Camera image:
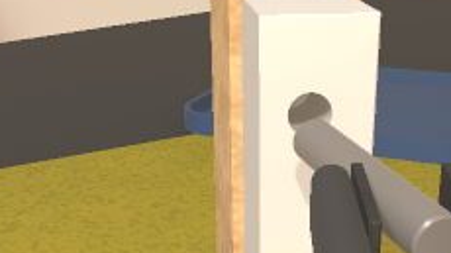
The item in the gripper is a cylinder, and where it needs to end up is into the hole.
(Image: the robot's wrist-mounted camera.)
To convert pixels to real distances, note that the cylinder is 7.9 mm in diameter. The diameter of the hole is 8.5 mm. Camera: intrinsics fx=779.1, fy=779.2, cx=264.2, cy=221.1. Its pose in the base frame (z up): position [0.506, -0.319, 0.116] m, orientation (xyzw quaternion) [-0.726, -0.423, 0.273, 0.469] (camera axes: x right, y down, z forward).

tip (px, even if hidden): (312,139)
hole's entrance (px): (310,114)
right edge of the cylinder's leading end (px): (330,137)
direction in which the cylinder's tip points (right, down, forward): [-0.32, -0.40, 0.86]
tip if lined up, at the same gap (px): (320,128)
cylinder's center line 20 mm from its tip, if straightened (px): (340,179)
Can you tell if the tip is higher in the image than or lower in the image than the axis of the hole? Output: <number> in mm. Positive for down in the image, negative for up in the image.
1.9
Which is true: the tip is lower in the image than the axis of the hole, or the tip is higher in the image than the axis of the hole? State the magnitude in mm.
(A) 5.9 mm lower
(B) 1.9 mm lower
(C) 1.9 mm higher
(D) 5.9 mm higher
B
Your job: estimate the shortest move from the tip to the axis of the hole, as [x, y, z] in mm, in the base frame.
[0.5, 1.3, 1.9]
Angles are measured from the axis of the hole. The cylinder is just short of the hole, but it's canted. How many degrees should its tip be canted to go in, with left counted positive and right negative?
-9.7°
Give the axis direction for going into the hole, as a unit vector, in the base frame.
[-0.94, 0.35, 0.00]
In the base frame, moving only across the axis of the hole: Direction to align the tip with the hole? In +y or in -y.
+y
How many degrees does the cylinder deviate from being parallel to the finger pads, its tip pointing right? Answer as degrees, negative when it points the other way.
-18.9
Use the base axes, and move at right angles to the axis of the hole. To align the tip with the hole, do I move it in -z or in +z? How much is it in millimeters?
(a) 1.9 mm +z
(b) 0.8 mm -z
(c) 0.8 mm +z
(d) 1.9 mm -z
a
